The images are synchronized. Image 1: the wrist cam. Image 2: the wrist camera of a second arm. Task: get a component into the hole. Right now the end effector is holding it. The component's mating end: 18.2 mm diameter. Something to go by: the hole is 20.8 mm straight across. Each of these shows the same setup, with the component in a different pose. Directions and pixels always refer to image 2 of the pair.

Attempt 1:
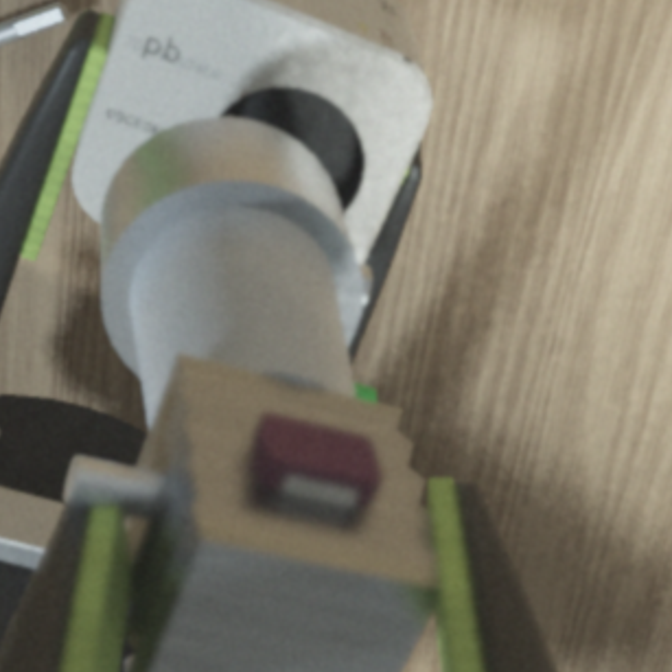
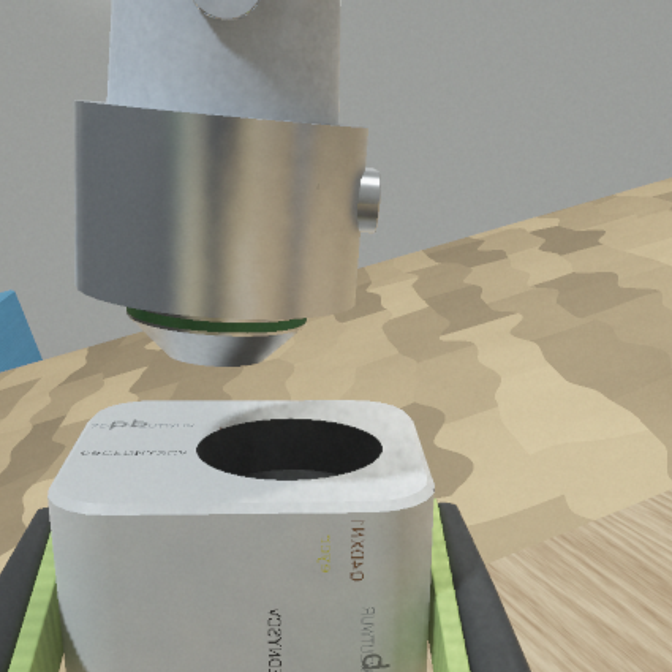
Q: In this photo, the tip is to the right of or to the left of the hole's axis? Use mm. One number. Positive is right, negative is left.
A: -8
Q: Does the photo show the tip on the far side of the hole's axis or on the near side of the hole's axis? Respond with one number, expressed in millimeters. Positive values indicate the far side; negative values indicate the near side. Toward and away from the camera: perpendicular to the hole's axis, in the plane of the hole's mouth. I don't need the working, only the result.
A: -3
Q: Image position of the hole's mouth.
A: (290, 447)
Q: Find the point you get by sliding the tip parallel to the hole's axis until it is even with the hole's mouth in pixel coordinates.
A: (220, 458)
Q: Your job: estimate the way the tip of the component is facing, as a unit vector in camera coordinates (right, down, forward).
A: [-0.09, 0.94, 0.33]

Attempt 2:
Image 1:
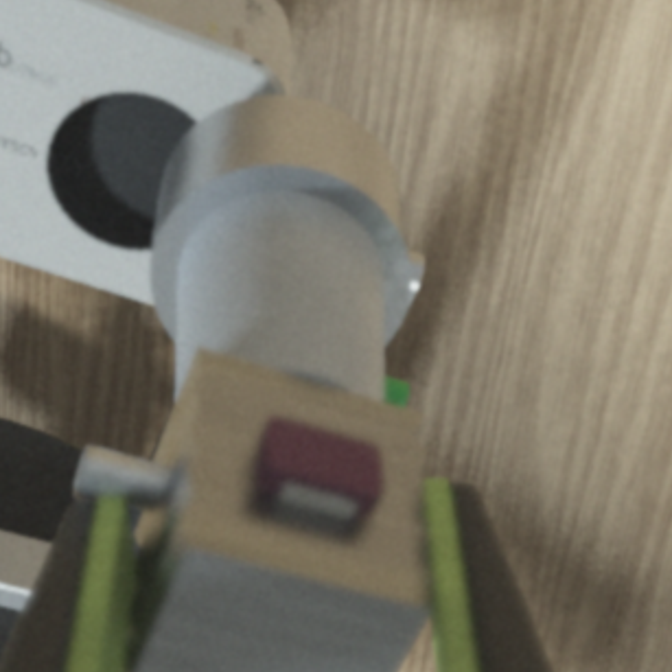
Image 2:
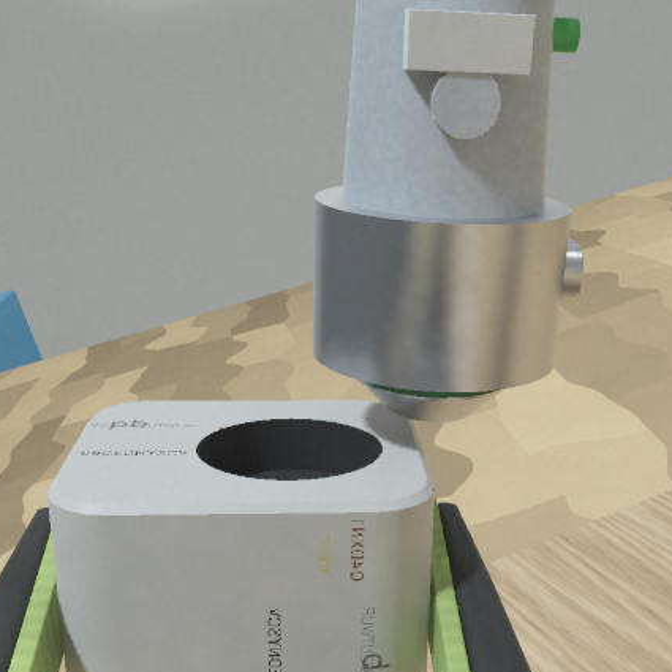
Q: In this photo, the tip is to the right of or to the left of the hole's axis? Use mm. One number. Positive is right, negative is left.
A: 16
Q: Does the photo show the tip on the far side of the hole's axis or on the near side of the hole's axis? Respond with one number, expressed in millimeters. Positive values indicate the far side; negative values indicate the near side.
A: 8
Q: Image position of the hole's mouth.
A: (290, 447)
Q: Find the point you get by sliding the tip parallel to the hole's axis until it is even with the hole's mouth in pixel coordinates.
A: (429, 427)
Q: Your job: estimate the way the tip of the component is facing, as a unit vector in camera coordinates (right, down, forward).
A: [-0.05, 0.92, 0.40]
